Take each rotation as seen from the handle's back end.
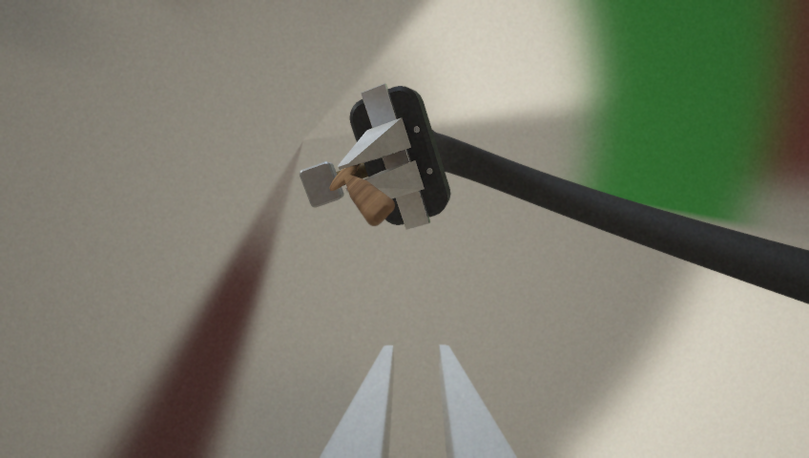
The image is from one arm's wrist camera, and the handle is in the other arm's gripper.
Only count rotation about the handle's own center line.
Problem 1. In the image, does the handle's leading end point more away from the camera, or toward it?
Toward
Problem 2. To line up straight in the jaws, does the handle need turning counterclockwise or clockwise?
Counterclockwise
